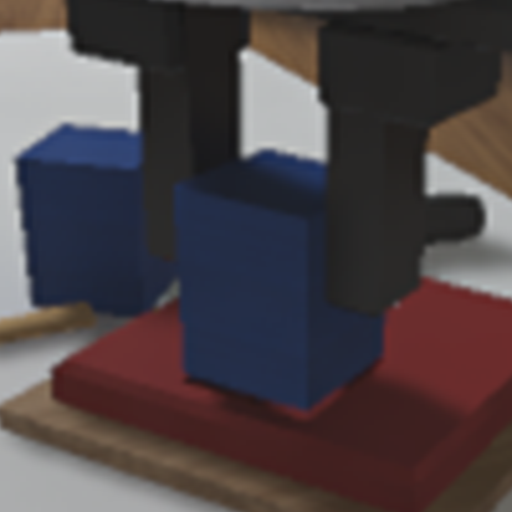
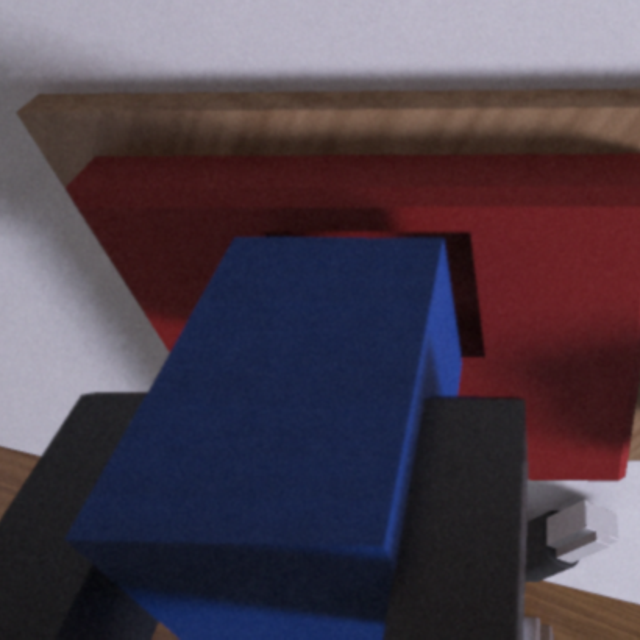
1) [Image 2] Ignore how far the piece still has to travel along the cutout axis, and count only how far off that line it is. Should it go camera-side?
No.
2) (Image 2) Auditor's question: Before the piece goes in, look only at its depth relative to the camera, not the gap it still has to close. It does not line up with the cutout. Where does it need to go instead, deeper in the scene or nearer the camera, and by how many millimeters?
Deeper in the scene, 2.2 mm
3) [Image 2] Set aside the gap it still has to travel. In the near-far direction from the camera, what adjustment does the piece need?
Move it farther from the camera.
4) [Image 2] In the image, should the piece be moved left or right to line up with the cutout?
Right
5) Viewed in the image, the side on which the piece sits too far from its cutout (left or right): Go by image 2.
Left
